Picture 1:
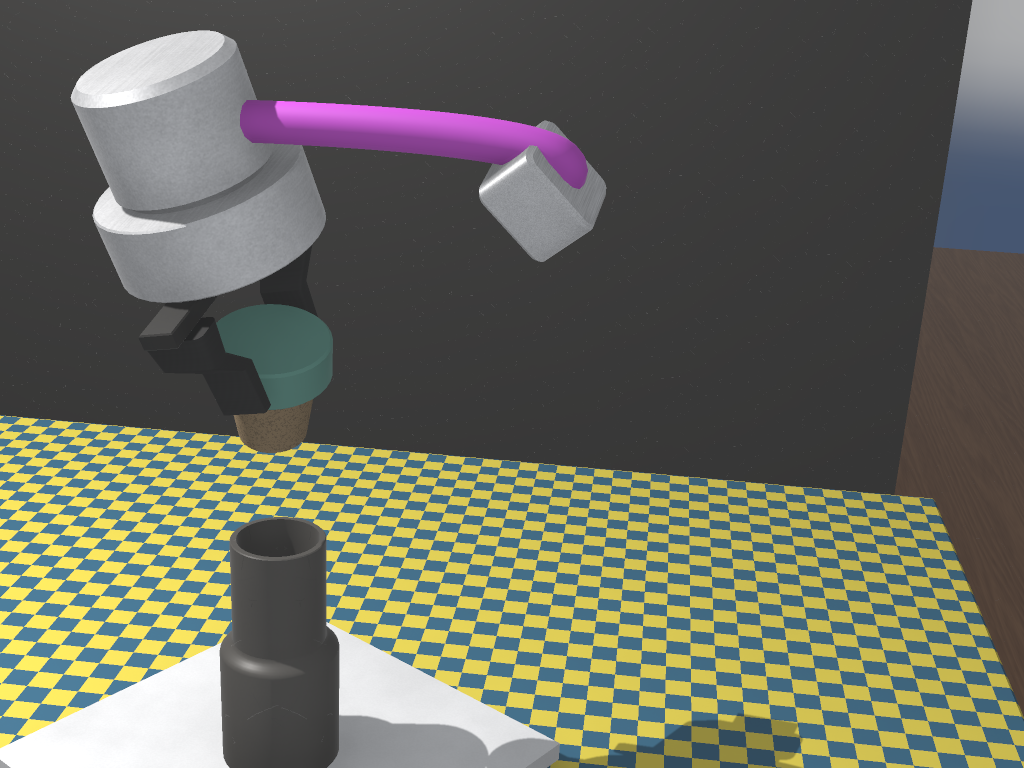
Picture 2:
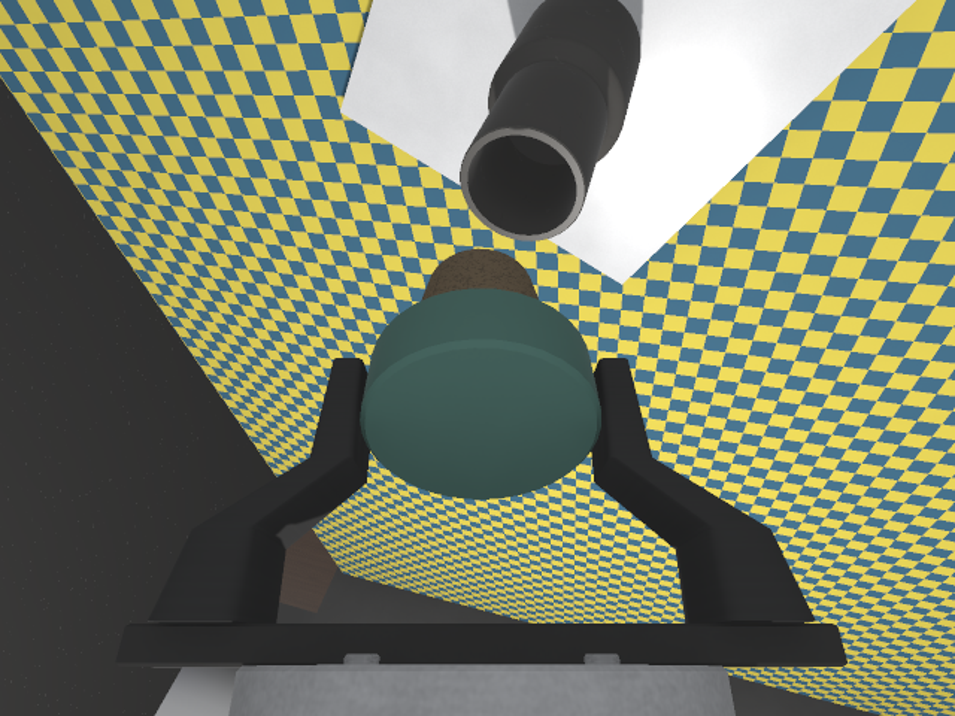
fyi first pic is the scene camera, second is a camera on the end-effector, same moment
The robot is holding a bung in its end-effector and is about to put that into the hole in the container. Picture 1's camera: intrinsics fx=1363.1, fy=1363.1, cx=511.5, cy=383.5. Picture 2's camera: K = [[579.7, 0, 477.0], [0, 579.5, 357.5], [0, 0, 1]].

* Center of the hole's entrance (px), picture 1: (278, 537)
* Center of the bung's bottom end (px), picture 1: (272, 431)
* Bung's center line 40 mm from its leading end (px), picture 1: (270, 346)
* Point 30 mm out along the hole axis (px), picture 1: (277, 467)
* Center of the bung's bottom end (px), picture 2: (480, 294)
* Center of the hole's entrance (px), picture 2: (520, 188)
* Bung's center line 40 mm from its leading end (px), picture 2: (480, 418)
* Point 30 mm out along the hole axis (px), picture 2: (493, 251)
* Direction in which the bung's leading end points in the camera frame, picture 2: [0.00, -0.68, 0.74]
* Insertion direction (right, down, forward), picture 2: [0.28, -0.72, 0.63]
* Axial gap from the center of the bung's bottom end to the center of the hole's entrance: 45.4 mm
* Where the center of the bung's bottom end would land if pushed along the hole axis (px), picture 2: (523, 192)
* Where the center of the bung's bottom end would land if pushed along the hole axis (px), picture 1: (274, 538)

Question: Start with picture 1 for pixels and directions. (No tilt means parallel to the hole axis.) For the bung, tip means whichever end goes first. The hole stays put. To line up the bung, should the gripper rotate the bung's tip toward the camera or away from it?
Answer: Rotate the tip 18° toward the camera.

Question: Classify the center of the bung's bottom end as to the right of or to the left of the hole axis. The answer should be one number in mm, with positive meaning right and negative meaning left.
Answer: -1.4

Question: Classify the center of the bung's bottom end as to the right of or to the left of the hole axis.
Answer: Left

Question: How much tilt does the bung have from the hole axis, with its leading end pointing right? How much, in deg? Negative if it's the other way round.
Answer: 1

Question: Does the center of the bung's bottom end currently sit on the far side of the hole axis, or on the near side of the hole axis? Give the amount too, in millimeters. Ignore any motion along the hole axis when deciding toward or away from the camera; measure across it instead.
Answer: Near side, 0.4 mm

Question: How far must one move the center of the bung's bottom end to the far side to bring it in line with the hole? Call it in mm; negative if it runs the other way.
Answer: 0.4
